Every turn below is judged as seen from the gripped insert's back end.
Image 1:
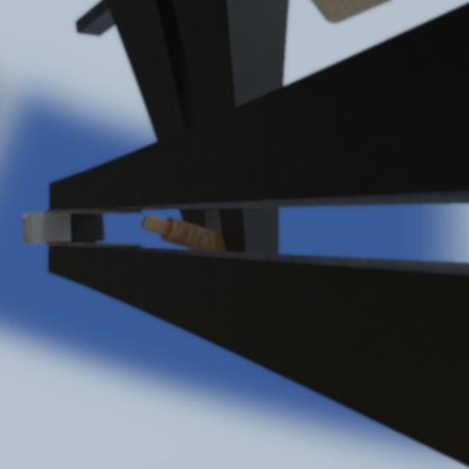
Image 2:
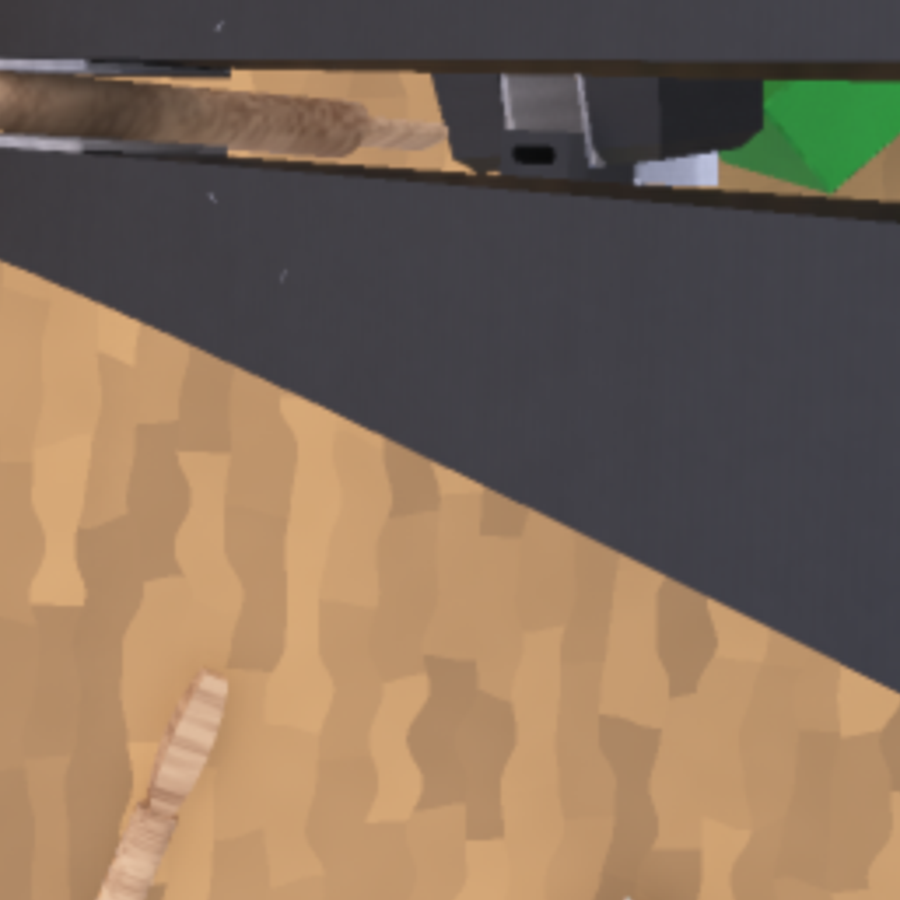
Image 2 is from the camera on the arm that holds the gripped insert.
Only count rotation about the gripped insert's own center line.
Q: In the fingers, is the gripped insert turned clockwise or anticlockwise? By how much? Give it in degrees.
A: Anticlockwise, 20°
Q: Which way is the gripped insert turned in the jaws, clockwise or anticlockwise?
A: Anticlockwise
